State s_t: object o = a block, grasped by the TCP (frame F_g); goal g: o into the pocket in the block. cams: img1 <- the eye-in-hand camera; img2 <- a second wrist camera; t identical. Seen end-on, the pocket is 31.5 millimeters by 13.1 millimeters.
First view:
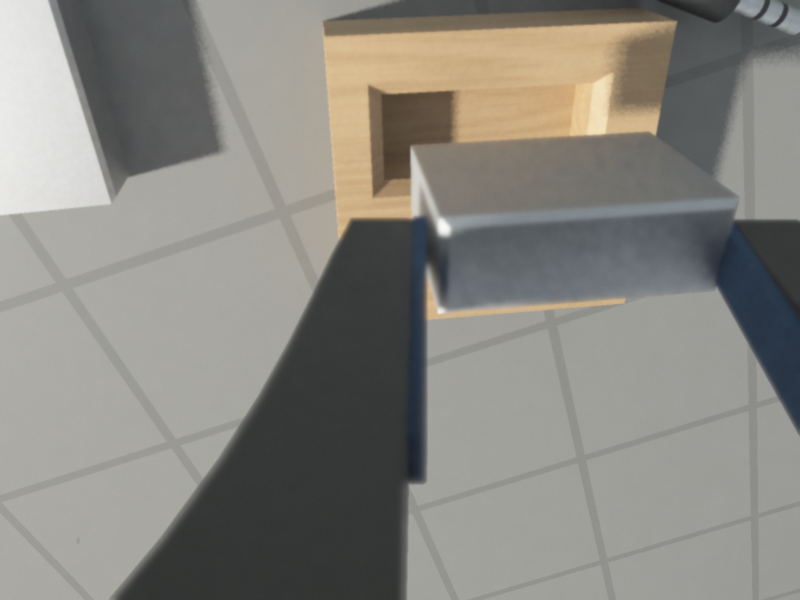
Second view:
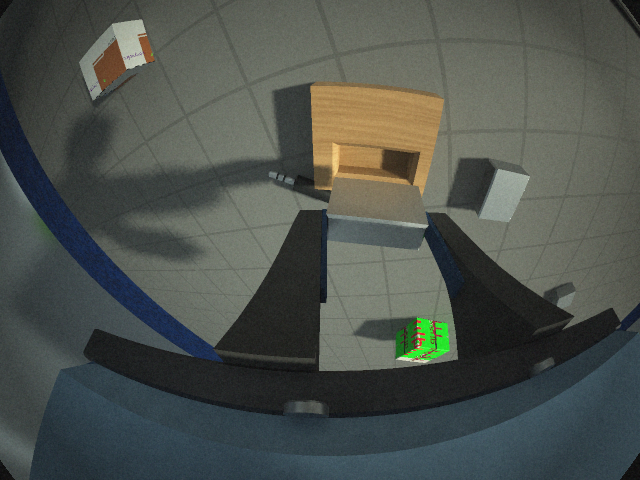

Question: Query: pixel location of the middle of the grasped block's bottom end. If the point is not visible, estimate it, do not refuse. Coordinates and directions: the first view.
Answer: (526, 177)
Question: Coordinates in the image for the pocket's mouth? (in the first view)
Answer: (489, 136)
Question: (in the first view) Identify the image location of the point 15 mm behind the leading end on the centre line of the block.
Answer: (566, 230)
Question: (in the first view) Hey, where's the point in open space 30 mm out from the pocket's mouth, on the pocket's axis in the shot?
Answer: (552, 223)
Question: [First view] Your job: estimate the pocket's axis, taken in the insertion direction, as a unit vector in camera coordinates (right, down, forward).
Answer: [-0.12, -0.52, 0.84]
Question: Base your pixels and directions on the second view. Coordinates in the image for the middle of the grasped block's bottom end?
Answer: (375, 192)
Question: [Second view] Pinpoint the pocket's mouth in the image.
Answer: (375, 164)
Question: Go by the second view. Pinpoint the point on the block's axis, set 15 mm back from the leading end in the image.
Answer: (375, 219)
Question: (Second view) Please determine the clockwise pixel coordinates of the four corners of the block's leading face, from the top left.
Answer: (337, 177), (415, 186), (410, 206), (336, 198)
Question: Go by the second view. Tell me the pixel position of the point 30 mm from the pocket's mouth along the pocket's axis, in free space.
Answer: (376, 208)
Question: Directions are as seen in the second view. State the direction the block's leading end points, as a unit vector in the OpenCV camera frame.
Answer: [0.18, -0.70, 0.69]
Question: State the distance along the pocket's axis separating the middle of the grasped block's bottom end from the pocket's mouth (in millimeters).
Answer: 19
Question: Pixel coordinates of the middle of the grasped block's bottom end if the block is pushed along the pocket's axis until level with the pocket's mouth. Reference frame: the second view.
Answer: (374, 167)
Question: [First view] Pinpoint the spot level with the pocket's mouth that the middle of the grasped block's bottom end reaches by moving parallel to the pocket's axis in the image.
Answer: (490, 129)
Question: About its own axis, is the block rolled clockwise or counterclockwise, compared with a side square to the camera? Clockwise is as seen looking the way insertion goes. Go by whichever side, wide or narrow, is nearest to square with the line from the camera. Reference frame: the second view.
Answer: Clockwise
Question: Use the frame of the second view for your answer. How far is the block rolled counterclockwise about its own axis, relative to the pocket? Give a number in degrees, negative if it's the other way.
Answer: 0.0
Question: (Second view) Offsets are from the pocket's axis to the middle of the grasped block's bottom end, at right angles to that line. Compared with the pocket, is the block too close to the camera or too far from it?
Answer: Too far
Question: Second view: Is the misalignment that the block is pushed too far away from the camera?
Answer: Yes
